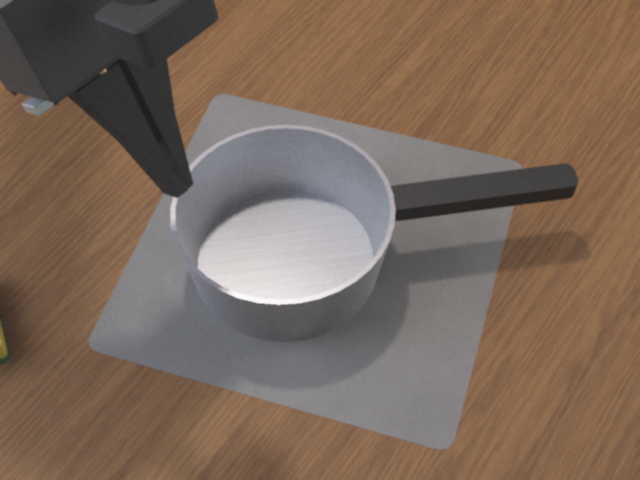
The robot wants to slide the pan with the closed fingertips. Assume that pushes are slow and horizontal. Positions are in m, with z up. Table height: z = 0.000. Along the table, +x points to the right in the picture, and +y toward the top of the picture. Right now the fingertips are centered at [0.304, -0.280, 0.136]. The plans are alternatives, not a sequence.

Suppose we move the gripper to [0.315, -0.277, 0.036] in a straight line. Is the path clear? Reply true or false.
false

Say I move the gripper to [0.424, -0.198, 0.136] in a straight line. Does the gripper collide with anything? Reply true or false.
false

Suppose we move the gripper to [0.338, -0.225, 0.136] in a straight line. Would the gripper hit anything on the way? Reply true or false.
false

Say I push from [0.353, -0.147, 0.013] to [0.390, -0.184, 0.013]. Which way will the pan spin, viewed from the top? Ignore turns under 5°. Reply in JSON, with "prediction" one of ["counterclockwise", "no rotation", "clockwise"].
{"prediction": "clockwise"}

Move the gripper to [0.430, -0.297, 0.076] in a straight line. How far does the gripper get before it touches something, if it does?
All the way
